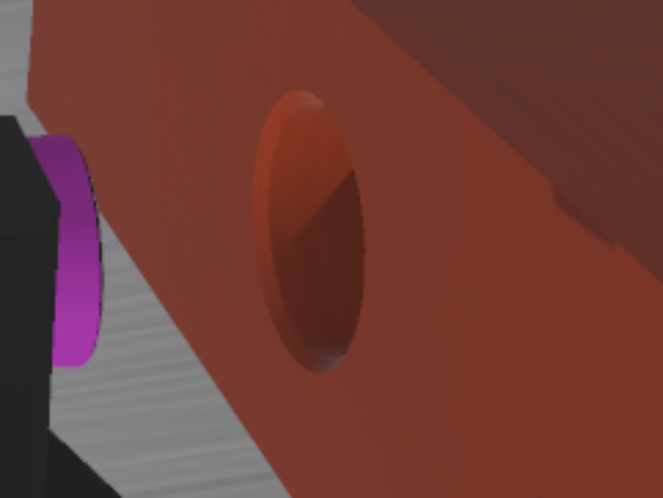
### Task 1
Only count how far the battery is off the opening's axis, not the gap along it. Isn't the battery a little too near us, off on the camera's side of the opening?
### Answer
Yes
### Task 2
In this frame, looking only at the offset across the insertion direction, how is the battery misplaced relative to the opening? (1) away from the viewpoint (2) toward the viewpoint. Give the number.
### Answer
2
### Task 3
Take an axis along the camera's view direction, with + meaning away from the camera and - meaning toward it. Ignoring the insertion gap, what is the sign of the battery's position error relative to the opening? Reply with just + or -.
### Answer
-
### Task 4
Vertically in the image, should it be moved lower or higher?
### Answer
Higher
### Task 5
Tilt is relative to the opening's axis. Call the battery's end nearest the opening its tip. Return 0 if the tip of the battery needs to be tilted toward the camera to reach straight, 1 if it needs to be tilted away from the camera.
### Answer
1
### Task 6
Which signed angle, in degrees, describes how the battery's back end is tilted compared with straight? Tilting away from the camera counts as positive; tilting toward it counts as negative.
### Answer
+3°
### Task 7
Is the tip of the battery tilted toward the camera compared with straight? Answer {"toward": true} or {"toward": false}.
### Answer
{"toward": true}
